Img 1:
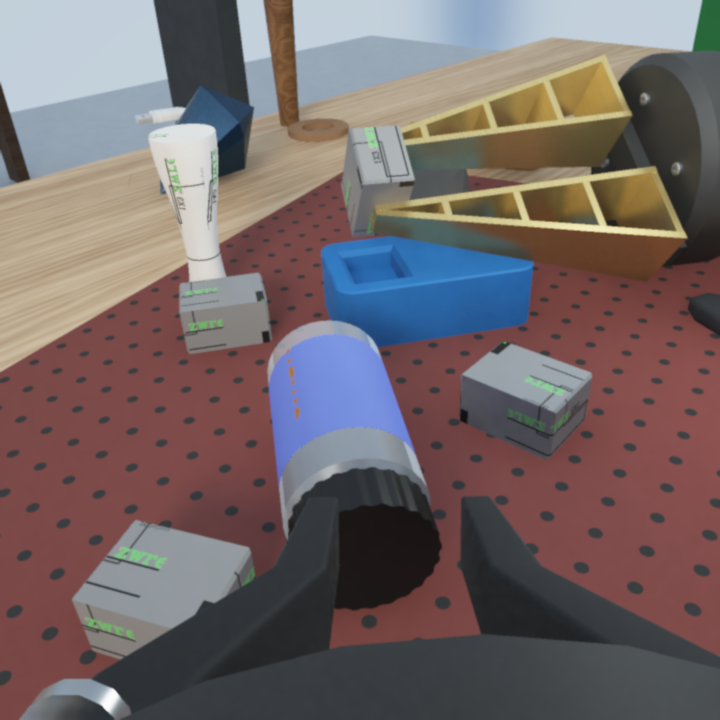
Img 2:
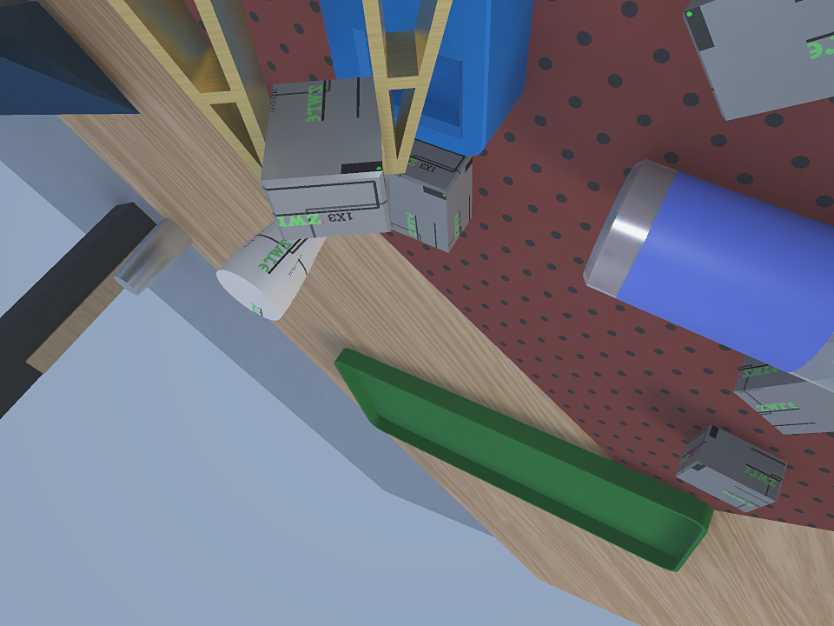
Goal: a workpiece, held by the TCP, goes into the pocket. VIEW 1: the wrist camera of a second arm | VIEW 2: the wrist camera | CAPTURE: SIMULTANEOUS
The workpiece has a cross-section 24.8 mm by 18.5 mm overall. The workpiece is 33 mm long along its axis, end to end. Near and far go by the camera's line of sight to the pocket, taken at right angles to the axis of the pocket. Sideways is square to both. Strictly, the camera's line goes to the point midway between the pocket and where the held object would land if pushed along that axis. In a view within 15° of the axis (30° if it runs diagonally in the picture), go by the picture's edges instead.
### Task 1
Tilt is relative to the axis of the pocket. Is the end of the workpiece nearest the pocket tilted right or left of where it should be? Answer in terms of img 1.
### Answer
left
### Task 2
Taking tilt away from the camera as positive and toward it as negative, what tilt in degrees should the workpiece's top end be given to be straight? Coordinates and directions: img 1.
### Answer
+32°
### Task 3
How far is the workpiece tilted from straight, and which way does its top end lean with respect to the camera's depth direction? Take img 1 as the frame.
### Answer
32 degrees, top end toward the camera
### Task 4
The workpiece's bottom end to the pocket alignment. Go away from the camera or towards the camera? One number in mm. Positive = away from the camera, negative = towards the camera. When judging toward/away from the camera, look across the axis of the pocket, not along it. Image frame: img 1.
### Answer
-11.3
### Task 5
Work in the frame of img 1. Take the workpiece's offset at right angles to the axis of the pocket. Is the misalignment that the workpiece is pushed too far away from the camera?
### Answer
Yes
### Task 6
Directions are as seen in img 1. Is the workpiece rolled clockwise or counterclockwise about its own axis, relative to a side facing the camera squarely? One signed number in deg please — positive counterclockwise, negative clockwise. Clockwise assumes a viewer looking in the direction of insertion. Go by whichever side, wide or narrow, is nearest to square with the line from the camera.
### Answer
21
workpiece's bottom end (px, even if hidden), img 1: (369, 210)
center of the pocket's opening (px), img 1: (373, 263)
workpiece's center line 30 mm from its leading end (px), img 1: (380, 158)
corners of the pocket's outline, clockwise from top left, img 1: (342, 253), (390, 247), (407, 274), (355, 281)
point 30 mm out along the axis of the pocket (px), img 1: (371, 189)
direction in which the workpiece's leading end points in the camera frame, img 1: [-0.12, 0.42, 0.90]
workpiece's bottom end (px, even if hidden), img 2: (333, 111)
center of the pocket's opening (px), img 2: (409, 85)
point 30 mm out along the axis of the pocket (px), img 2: (345, 163)
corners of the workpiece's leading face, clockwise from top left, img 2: (277, 84), (376, 77), (384, 134), (294, 141)
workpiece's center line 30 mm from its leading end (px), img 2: (329, 200)
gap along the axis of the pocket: 17.6 mm
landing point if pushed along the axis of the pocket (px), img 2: (371, 68)
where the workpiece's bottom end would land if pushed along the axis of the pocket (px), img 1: (371, 251)
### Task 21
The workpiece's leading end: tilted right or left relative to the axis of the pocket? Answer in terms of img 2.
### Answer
left
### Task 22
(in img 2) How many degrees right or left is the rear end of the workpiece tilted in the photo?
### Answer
24° right.
